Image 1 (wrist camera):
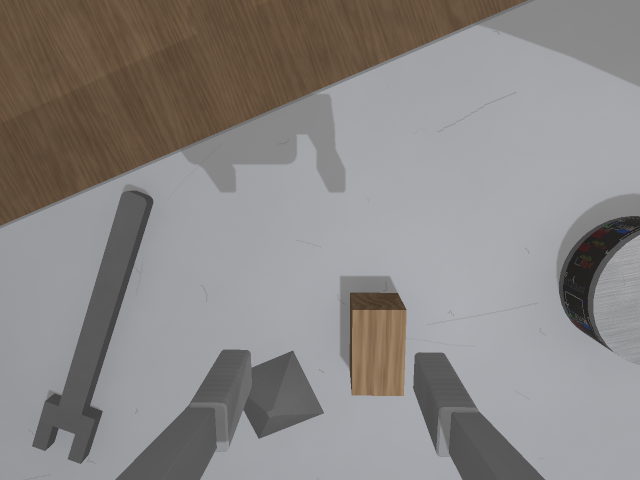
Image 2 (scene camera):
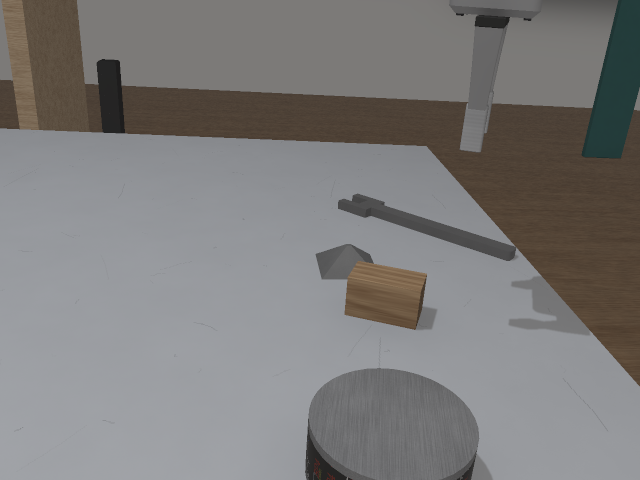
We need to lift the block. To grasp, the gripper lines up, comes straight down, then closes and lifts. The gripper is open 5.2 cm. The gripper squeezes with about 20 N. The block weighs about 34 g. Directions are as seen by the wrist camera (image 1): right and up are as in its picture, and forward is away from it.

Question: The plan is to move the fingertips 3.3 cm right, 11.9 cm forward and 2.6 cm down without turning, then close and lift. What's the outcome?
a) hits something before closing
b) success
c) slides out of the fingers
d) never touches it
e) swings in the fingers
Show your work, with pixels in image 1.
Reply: Open fingertips: (336, 348) and (421, 349)
Their height above the table: 2.4 cm
Way in: clear.
The fingers overlap it by 0.9 cm from their tips.
Width at the pads: 3.1 cm
Once gripped, the pads press on it head-on.
Weight: about 34 g
Center of mass: (375, 342), 0.1 cm horizontally from the middle of where it's gripped
The pads can hold that.
Answer: b
